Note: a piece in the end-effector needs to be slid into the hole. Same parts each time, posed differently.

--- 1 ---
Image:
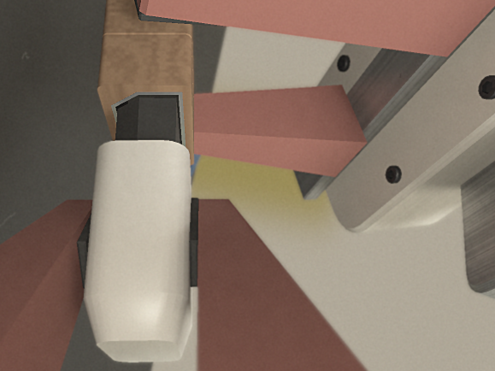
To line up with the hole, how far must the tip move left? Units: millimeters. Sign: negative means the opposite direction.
0.0
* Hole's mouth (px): [151, 130]
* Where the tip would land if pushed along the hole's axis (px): [151, 130]

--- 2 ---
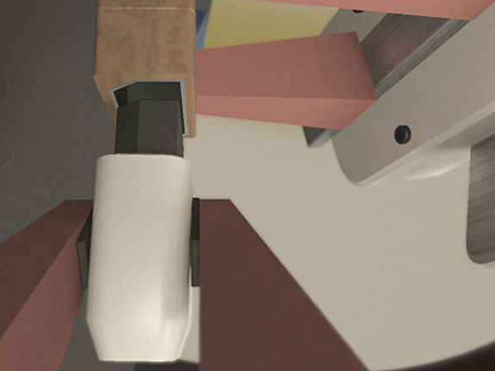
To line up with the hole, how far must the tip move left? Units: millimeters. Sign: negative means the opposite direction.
+0.3
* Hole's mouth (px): [151, 110]
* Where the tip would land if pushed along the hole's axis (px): [153, 114]

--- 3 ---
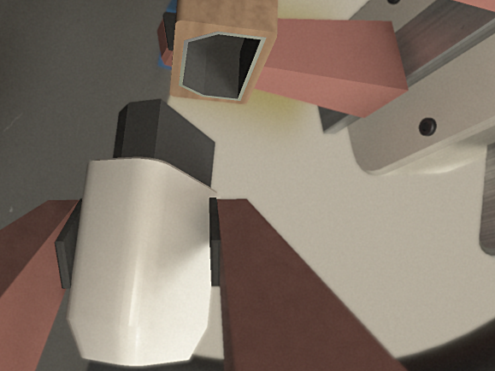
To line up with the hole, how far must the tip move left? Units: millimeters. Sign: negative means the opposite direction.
-8.6
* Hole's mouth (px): [216, 68]
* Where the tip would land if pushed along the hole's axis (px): [169, 76]

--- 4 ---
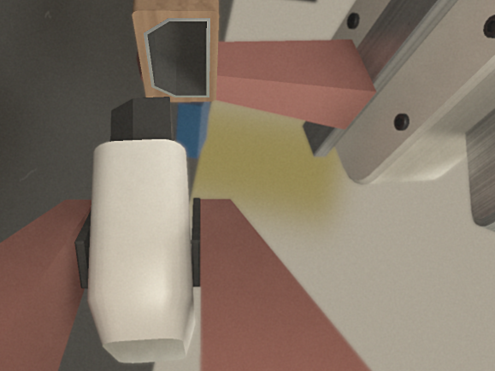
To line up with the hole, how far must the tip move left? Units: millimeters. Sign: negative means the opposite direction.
-6.2
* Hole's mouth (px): [178, 61]
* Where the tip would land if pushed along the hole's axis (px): [148, 62]
